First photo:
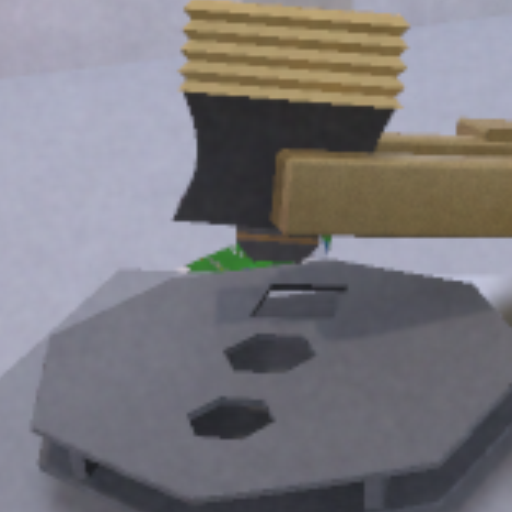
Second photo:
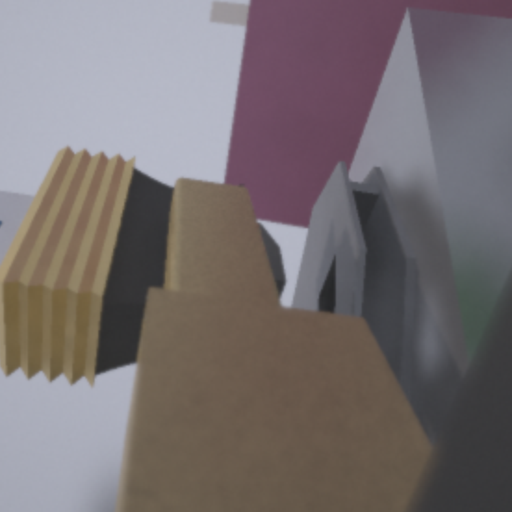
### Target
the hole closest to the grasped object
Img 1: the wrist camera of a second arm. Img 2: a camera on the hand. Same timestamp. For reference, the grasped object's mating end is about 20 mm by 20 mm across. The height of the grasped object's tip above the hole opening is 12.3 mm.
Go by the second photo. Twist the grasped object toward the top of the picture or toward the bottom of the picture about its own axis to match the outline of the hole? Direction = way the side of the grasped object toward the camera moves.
Down
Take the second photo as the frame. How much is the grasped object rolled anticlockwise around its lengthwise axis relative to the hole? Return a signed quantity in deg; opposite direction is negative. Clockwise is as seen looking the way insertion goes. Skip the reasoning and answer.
16
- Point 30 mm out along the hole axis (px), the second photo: (203, 288)
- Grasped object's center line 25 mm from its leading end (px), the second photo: (179, 267)
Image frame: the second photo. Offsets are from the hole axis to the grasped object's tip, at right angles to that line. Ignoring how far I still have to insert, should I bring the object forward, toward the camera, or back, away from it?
I should bring it forward.
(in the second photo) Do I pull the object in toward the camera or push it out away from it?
Pull it in toward the camera, 2.8 mm.
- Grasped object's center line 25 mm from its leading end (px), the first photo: (283, 157)
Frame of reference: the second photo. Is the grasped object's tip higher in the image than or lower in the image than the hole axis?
Higher
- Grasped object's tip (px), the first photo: (274, 255)
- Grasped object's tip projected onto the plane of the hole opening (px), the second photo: (326, 291)
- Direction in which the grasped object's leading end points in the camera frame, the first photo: [-0.08, 1.00, 0.04]
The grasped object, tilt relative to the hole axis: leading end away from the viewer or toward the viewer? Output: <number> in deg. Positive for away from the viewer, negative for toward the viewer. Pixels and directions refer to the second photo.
11
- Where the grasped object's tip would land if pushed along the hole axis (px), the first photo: (278, 300)
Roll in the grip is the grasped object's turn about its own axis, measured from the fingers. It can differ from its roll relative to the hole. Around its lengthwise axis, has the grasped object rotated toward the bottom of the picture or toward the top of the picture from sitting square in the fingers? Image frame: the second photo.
Down
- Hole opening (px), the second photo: (325, 312)
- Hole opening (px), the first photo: (300, 300)
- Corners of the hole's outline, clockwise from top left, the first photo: (271, 283), (348, 285), (332, 319), (249, 316)
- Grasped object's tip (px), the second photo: (277, 281)
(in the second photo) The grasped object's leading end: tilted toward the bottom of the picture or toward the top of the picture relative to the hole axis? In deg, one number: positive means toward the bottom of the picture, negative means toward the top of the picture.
-3
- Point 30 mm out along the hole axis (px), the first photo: (291, 187)
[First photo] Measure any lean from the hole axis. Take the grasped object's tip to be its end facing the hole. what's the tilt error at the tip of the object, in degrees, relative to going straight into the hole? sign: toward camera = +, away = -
+5°
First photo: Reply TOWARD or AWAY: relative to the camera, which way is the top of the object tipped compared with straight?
AWAY
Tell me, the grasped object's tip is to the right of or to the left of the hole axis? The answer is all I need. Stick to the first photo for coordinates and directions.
Left
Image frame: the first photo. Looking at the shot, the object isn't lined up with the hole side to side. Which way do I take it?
Right
